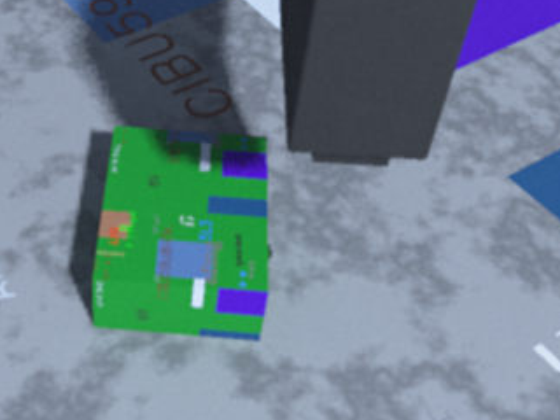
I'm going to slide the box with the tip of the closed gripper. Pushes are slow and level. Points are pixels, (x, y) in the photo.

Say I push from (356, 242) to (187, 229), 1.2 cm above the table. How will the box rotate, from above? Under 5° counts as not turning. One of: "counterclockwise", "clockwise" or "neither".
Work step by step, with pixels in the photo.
In the photo, it goes mostly left.
The center of mass is at (183, 228).
The push's line passes through the center of mass.
Pushing left, through the center of mass, slides it with almost no turn.
Answer: neither
